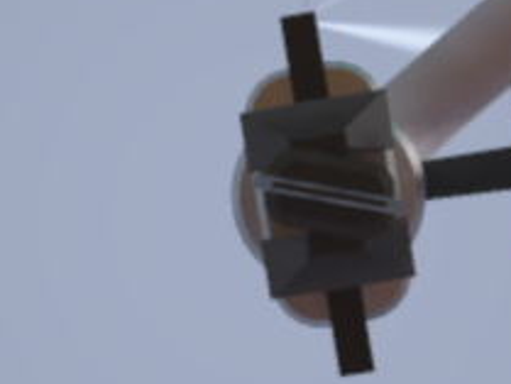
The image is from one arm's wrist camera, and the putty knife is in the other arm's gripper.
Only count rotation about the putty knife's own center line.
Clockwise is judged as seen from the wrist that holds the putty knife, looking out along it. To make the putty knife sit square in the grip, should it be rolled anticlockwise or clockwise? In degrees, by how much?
20 deg clockwise
